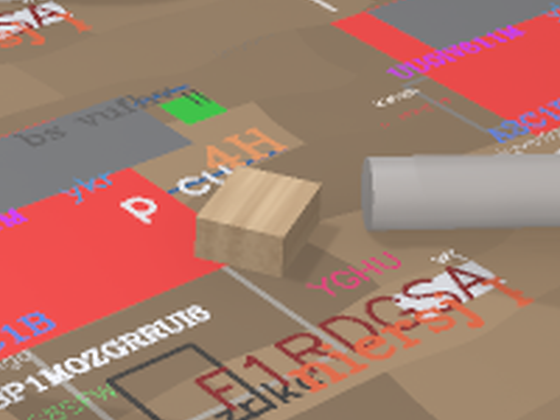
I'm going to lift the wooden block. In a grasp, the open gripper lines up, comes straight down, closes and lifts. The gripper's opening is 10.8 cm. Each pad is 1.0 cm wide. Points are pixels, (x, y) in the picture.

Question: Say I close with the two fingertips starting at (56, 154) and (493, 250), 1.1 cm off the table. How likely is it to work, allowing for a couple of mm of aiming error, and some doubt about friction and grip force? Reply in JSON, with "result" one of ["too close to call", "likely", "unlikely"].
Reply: {"result": "too close to call"}
